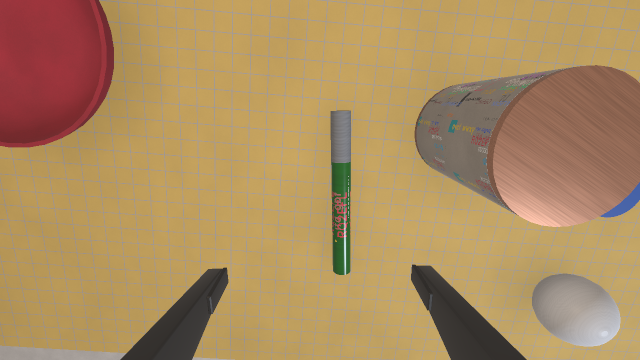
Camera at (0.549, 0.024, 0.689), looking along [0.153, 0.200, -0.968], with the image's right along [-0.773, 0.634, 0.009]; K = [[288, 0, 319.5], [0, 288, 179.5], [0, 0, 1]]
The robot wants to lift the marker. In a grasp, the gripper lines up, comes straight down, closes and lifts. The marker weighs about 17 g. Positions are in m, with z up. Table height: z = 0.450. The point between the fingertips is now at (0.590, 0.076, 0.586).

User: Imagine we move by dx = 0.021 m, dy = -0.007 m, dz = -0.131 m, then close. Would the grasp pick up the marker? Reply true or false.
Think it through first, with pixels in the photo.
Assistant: Open fingertips: (250, 195) and (337, 194)
Their height above the table: 0.005 m
Way in: a finger hits the marker at (341, 194).
Answer: false
